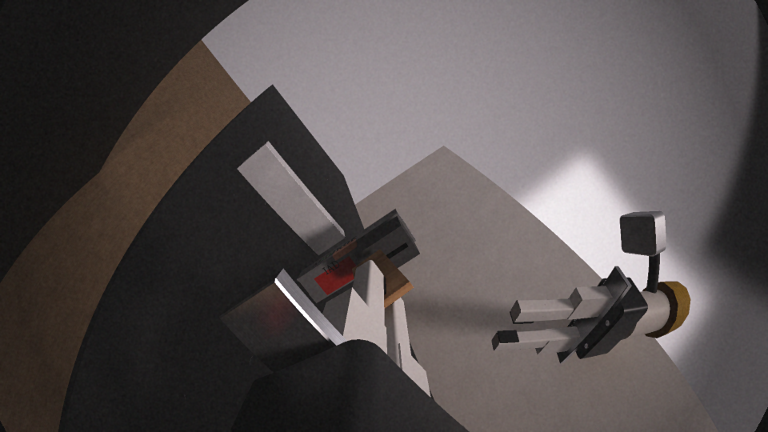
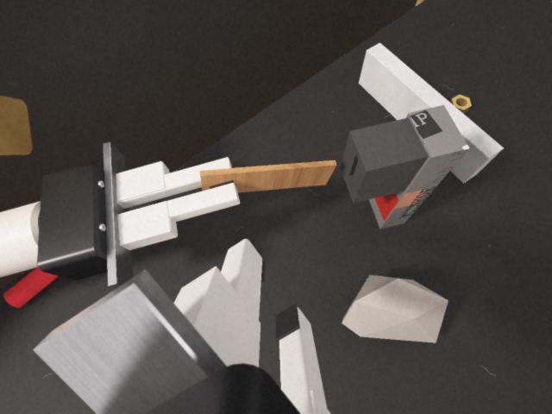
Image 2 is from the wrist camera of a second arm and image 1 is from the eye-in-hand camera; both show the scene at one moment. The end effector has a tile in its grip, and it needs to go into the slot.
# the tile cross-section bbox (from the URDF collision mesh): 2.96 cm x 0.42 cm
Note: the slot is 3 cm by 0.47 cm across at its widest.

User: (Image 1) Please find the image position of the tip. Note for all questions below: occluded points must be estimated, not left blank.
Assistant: (367, 260)
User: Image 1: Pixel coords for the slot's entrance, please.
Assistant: (393, 253)
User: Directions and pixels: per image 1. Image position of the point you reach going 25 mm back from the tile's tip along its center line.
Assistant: (370, 267)
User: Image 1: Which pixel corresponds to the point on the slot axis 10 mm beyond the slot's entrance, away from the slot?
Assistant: (394, 257)
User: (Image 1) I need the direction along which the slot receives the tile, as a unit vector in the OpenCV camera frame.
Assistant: [-0.03, -0.21, 0.98]
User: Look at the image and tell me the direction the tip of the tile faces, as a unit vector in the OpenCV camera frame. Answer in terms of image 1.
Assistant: [-0.15, -0.05, 0.99]
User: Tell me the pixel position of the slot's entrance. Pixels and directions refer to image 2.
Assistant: (353, 168)
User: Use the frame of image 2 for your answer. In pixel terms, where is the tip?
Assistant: (330, 173)
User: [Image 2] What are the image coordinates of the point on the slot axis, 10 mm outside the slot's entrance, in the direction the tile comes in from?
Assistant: (339, 171)
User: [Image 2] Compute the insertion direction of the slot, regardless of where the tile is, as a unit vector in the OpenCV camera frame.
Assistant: [0.97, -0.23, 0.03]
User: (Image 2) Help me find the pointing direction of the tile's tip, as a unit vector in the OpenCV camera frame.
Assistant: [0.98, -0.10, 0.18]
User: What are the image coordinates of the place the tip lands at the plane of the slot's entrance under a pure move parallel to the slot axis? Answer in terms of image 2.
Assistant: (344, 169)
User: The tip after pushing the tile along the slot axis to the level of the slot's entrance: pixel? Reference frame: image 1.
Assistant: (367, 256)
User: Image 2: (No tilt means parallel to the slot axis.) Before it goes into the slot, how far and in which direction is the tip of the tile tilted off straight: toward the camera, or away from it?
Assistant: 8° away from the camera
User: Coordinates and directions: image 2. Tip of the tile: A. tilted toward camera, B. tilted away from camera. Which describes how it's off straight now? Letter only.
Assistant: B
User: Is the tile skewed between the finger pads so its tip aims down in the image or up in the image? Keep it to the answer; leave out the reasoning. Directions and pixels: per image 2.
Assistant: Down
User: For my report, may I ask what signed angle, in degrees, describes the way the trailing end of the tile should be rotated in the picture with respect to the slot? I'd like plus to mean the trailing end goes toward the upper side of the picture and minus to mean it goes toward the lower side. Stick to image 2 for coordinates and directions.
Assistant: -8°
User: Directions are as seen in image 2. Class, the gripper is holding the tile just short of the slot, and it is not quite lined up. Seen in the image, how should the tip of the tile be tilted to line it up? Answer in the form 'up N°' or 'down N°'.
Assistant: up 8°
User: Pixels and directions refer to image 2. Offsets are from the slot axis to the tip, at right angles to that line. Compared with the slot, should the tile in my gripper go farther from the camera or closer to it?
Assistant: It should go closer to the camera.
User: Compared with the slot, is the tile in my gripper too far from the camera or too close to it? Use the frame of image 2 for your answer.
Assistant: It's too far from the camera.
